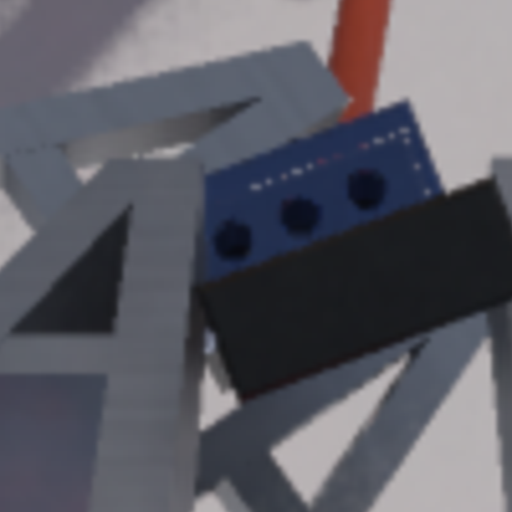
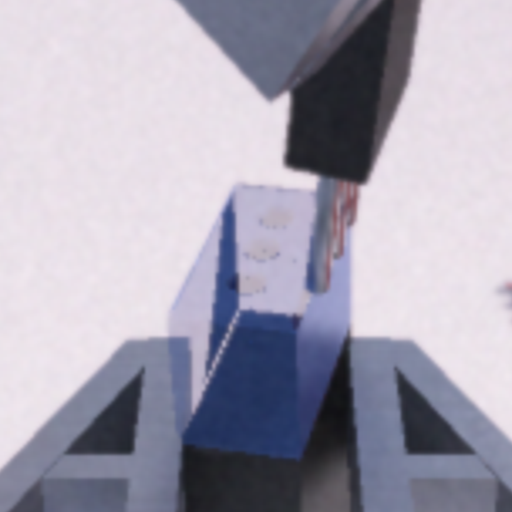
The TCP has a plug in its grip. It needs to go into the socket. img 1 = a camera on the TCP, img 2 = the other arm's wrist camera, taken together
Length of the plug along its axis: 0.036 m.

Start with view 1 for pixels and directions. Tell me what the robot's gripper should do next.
Tilt the plug's rear end 2.7 degrees left and 6.9 degrees toward the top of the picture, pivoting on its tip. Move the plug 1.4 mm left and 3.8 mm toward the top of the picture. Then push it straight in.
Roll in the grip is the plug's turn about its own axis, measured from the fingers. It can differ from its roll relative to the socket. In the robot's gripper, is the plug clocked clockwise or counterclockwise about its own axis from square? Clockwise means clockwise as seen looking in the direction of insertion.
Counterclockwise
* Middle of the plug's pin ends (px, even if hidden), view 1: [327, 291]
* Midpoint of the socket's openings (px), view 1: [299, 215]
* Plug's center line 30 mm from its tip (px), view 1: [358, 289]
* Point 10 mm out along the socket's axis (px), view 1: [296, 182]
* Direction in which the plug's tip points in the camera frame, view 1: [-0.04, 0.02, 1.00]
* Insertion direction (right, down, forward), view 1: [0.00, 0.14, 0.99]
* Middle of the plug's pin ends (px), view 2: [331, 253]
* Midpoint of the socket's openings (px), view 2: [262, 248]
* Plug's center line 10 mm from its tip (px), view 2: [351, 98]
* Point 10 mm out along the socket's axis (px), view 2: [255, 91]
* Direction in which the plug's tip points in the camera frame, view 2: [-0.09, 0.76, 0.64]
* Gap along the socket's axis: 0.2 mm
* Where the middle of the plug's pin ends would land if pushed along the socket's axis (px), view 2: [331, 256]
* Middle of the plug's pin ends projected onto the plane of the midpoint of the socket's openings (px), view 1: [328, 292]
